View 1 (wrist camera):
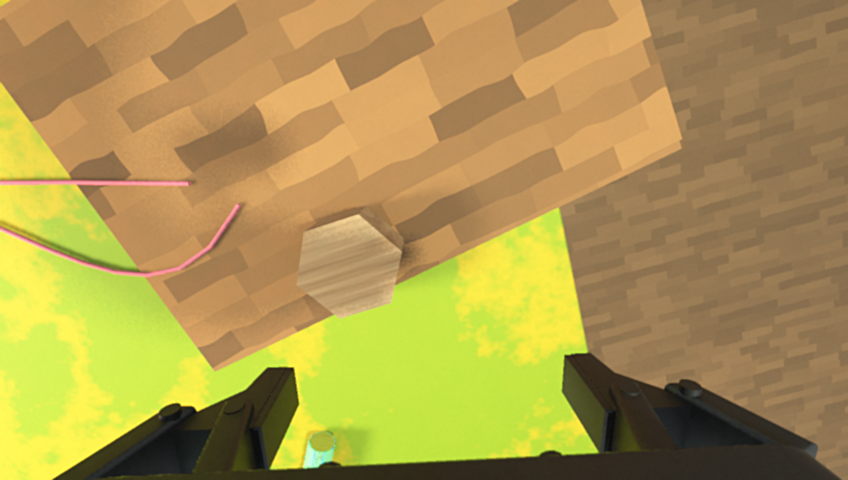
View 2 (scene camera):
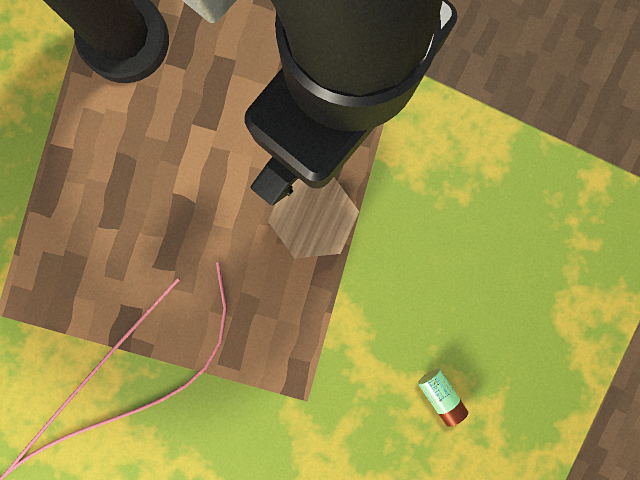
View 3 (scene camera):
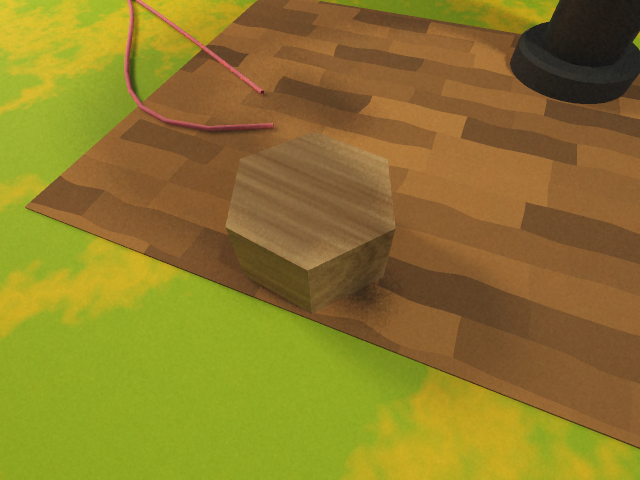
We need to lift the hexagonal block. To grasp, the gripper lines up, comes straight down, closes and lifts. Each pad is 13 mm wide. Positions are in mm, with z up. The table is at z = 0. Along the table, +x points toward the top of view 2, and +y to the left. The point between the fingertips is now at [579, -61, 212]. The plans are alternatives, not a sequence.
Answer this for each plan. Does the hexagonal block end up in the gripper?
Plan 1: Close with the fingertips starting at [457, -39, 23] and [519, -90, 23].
No
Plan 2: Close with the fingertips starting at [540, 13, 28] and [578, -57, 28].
No
